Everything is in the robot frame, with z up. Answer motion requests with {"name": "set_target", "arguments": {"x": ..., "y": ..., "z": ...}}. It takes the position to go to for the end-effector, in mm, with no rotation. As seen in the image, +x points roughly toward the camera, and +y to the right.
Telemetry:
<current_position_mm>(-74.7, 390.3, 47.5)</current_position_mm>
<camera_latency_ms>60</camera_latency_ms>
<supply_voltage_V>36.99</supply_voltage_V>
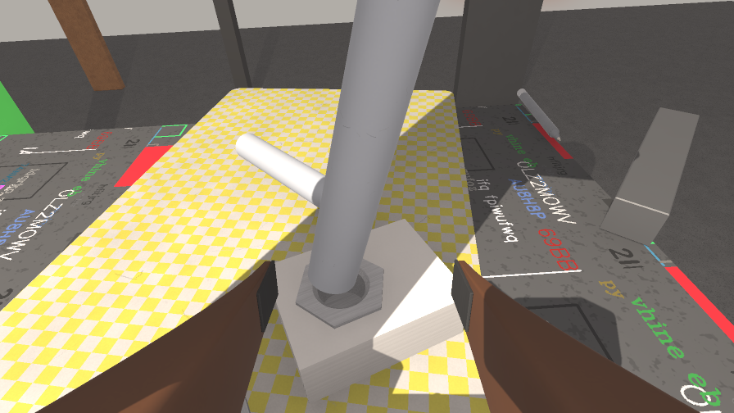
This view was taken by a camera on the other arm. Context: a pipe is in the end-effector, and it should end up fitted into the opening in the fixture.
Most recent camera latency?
60 ms
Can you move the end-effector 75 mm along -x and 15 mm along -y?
{"name": "set_target", "arguments": {"x": -149.7, "y": 375.3, "z": 47.5}}
